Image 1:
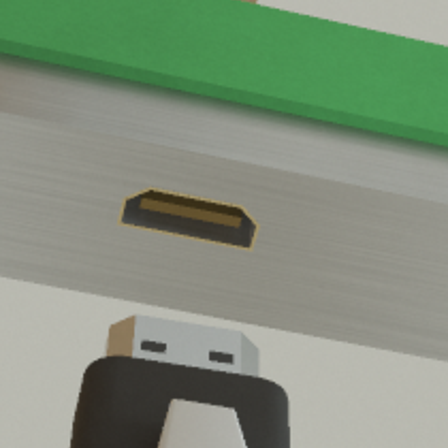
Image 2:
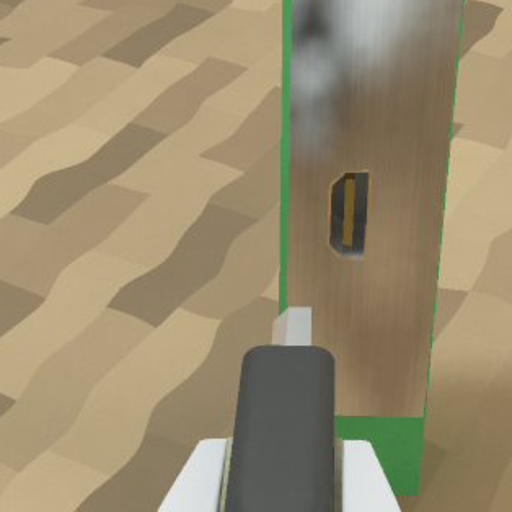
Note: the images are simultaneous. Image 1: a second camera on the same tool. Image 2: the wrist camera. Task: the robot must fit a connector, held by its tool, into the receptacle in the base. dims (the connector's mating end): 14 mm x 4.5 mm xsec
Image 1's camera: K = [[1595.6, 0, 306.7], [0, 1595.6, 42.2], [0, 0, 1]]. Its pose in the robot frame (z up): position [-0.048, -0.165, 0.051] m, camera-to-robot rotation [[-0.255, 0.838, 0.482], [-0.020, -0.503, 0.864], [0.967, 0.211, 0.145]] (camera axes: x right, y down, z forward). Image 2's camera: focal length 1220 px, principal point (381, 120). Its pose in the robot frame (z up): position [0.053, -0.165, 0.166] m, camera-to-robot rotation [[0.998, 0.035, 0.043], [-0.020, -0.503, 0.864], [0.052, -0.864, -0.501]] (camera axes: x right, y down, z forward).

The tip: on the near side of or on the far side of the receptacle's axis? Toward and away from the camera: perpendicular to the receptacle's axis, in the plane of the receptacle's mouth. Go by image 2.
far side
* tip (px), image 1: (183, 339)
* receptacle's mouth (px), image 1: (190, 217)
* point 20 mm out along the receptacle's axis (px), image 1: (181, 337)
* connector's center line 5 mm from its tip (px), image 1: (182, 376)
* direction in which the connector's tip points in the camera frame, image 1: [-0.04, -0.51, 0.86]
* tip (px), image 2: (292, 352)
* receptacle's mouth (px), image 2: (348, 216)
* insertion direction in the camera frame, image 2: [-0.02, -0.50, 0.86]
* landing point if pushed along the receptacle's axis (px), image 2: (301, 219)
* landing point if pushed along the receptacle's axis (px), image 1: (195, 166)
